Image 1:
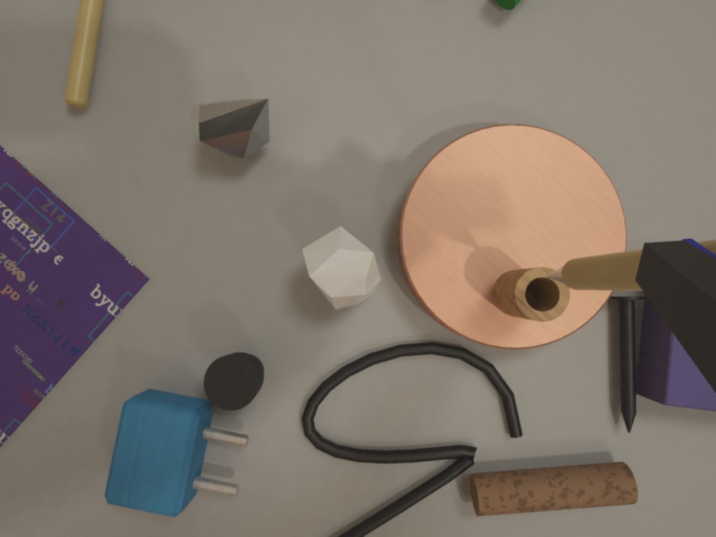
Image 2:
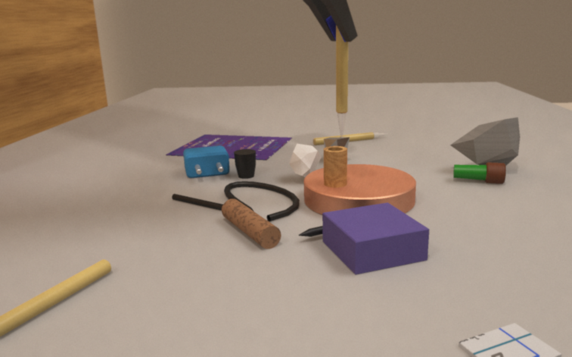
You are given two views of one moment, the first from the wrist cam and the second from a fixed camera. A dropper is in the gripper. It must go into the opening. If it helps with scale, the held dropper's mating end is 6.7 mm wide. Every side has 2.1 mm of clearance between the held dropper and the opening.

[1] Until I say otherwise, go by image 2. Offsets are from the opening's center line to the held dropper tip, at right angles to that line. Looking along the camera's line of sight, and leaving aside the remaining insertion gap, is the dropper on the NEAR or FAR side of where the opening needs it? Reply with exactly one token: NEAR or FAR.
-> FAR
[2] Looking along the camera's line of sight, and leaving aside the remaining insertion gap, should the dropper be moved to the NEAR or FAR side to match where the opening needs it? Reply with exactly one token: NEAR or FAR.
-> NEAR
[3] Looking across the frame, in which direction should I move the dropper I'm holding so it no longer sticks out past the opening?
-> To the left.
